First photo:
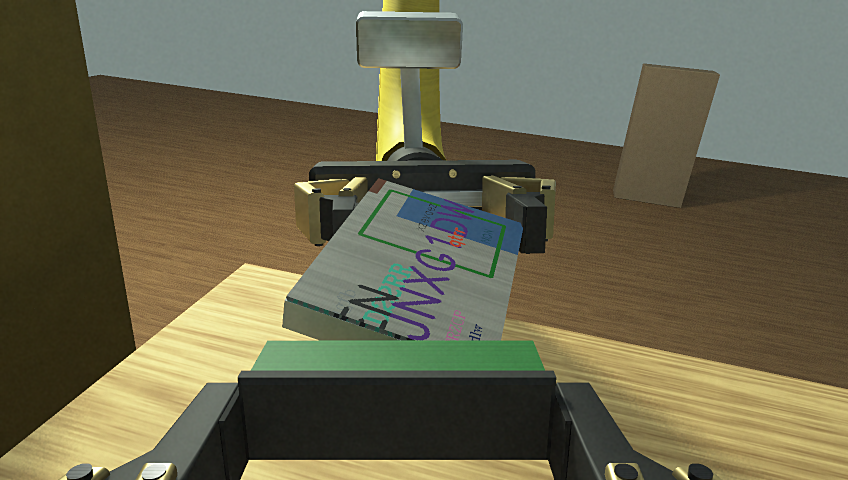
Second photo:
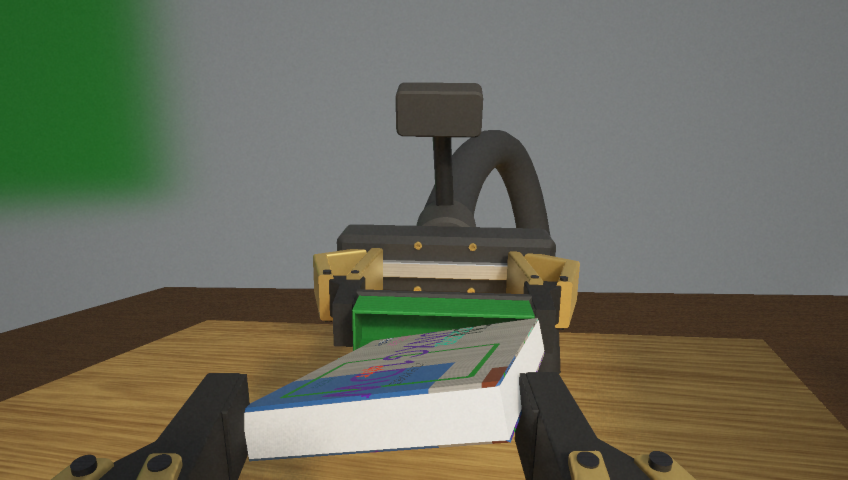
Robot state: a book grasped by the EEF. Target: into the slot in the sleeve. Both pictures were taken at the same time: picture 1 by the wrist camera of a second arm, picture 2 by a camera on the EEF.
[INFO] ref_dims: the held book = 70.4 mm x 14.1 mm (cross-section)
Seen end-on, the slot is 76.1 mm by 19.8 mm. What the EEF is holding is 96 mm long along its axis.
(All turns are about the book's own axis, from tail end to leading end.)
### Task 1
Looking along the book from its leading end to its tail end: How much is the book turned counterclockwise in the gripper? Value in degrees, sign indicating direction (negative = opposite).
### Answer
-10.9

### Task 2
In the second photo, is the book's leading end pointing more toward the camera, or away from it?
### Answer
Away

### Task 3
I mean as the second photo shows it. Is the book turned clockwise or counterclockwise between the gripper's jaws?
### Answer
Counterclockwise

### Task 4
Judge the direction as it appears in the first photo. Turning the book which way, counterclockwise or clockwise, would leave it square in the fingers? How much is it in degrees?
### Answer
Counterclockwise, 10.9°

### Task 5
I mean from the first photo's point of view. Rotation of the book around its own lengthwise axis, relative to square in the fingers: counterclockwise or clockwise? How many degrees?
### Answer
Clockwise, 10.9°
